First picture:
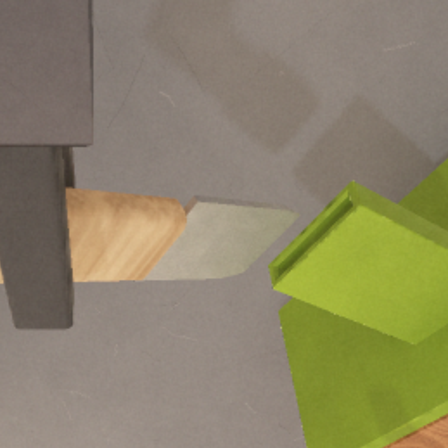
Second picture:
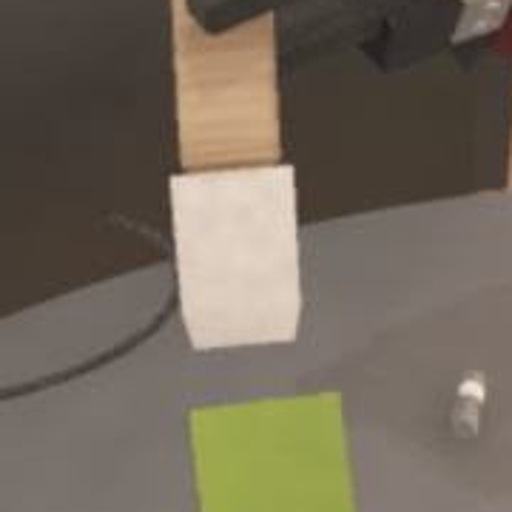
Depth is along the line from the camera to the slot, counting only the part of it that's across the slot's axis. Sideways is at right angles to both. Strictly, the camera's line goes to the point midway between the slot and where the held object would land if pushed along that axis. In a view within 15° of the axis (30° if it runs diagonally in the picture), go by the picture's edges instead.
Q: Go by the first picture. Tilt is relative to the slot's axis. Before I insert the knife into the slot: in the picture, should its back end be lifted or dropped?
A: Lifted

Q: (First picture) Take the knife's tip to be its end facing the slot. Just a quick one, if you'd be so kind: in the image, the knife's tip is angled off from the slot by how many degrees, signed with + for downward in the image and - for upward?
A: -12°

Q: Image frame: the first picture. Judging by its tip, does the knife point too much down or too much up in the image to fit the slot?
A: up

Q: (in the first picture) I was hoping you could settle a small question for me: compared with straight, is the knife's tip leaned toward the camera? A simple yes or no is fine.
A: No

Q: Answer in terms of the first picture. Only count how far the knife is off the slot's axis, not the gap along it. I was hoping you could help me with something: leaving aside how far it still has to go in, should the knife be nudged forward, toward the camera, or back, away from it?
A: back

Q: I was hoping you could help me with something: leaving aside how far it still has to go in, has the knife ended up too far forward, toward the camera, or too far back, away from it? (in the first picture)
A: forward

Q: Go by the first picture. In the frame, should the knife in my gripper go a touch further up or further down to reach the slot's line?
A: up
